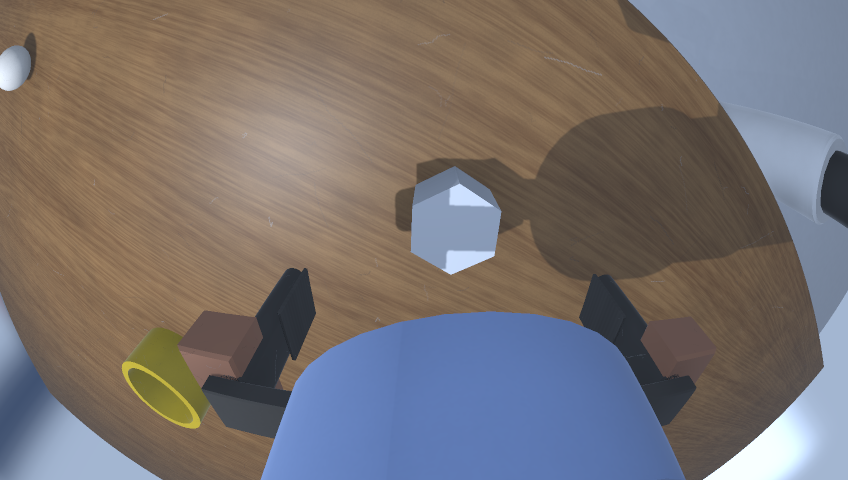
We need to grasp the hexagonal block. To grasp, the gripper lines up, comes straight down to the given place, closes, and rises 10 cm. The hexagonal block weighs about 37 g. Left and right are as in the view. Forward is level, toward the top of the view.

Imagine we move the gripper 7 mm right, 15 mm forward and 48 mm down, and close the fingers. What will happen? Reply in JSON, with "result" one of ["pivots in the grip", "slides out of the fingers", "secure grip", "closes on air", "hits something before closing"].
{"result": "secure grip"}
